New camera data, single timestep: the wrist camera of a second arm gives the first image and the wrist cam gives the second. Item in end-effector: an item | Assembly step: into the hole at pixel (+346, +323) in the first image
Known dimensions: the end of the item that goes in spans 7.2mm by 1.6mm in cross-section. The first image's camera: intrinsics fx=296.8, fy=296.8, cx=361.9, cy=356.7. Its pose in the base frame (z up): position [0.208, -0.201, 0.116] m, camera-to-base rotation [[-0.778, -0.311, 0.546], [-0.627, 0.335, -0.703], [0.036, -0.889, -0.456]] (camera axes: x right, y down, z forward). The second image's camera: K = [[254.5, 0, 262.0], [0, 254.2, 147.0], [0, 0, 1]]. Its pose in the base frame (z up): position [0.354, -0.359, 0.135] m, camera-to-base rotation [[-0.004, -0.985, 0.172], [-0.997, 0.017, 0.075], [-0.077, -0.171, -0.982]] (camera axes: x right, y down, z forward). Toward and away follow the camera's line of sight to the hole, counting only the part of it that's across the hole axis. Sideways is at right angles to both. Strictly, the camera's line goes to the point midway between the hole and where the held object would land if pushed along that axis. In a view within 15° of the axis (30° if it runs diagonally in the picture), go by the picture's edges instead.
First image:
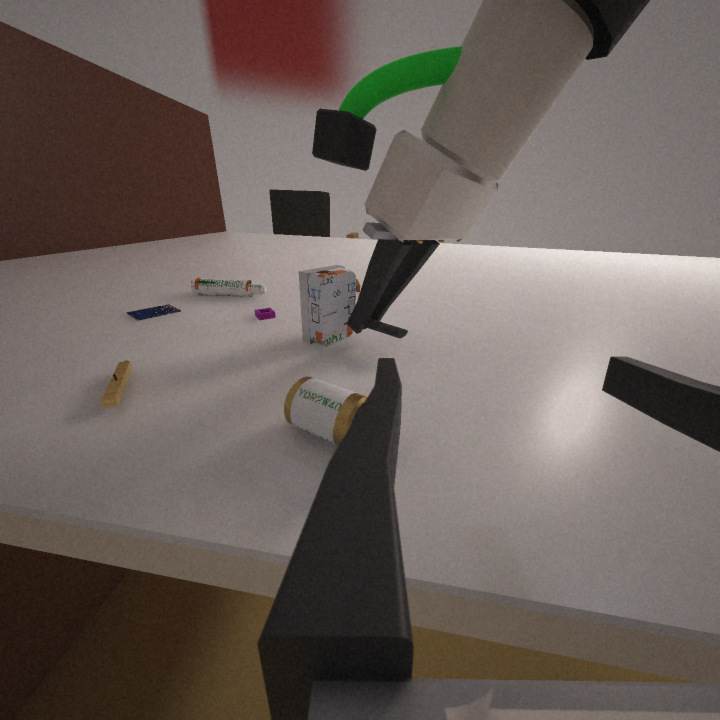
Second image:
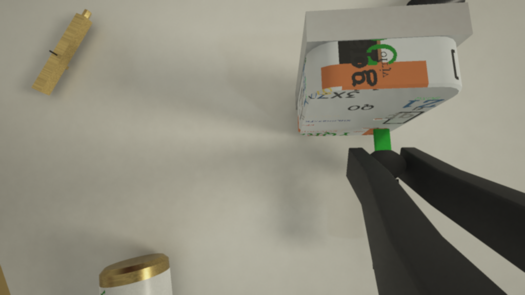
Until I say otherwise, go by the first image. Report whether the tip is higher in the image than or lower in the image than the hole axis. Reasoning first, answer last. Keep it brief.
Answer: Tip at (350, 317), hole at (346, 323)
Gap along the axis ≈ 1.8 mm
Pushed straight in, it lands at (348, 316)
Its miss has a component of 6.6 px toward the top of the picture
Scale that way ≈ 1.06 px/mm
Offset = 6.6 / 1.06 = 6.2 mm
=> higher
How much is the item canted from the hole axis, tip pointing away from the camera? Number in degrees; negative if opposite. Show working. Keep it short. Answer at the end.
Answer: If it were straight, the item would be seen about 52° from end-on
It's seen about 52° from end-on
Its rear end leans 52 - 52 = 0°
=> 0
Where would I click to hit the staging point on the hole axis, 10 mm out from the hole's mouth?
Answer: (354, 325)
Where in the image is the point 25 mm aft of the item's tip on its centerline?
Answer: (371, 324)
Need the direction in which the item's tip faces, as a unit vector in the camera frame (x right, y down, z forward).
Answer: [-0.78, -0.31, 0.55]
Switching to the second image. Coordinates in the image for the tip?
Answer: (381, 129)
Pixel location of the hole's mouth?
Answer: (370, 128)
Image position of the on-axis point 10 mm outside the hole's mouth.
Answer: (372, 149)
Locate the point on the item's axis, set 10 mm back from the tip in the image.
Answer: (383, 151)
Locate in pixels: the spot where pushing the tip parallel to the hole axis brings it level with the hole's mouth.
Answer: (380, 125)
